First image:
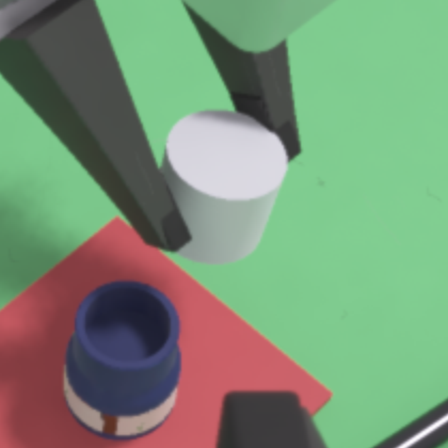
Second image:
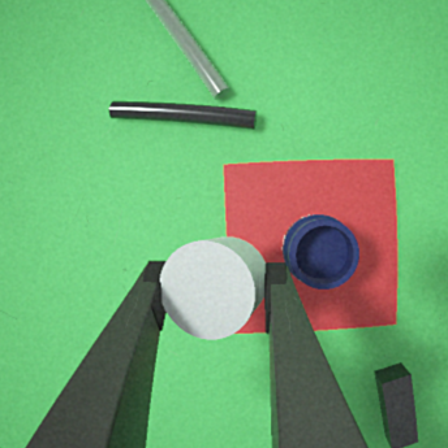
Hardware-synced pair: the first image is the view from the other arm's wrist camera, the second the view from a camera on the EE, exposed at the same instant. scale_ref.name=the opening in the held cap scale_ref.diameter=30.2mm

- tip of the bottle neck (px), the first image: x=127, y=323
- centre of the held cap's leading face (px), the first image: x=206, y=219
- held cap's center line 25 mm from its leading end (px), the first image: x=224, y=160
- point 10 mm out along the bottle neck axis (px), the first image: x=129, y=304
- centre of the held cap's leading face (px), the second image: x=228, y=277
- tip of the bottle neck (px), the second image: x=325, y=254
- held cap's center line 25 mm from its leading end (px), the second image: x=207, y=289
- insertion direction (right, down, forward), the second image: [0.04, -0.07, 1.00]
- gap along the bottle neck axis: 0.0035 m
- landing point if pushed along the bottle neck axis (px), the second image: x=229, y=276
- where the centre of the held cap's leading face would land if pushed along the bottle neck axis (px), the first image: x=204, y=226
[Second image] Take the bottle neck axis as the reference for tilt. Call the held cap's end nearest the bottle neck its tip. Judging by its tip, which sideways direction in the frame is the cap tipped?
Right
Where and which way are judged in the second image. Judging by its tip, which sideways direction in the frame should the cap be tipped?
Left
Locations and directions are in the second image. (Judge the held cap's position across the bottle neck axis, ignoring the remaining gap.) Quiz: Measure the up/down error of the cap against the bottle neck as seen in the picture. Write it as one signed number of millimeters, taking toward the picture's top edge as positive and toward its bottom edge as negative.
-9.0 mm
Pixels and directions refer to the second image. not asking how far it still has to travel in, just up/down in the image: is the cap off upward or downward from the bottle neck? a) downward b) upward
a
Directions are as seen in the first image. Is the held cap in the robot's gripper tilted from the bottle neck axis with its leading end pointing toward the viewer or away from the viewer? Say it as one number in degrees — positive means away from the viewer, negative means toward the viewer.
-6
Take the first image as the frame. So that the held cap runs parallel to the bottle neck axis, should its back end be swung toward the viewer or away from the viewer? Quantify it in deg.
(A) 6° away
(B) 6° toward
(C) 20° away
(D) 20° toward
B
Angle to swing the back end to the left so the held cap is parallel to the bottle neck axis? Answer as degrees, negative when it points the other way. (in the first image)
5
